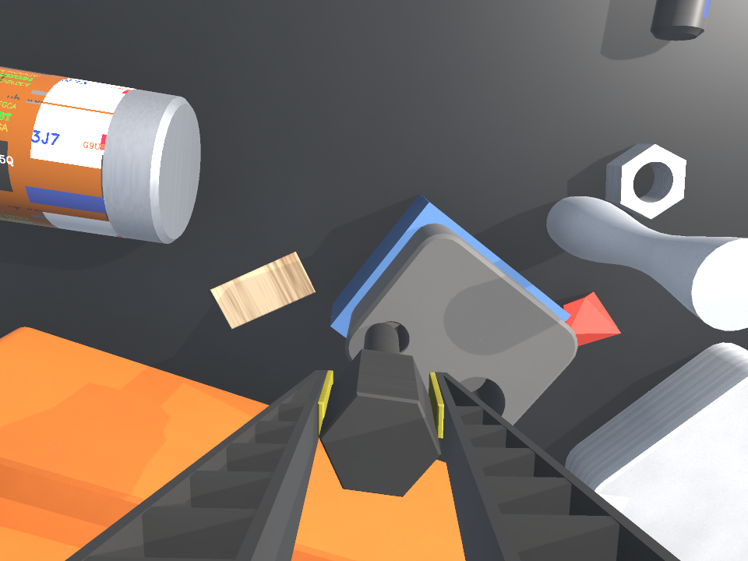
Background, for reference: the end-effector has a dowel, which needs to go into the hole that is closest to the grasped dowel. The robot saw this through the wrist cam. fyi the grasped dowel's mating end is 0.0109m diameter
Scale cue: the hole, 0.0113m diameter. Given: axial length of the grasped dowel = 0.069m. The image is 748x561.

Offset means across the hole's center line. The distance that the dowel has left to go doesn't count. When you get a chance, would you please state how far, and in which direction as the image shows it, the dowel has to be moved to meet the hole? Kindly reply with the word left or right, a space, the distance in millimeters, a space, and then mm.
right 3.0 mm
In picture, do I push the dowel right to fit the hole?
Yes
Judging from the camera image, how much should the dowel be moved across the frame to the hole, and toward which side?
3.0 mm toward the right
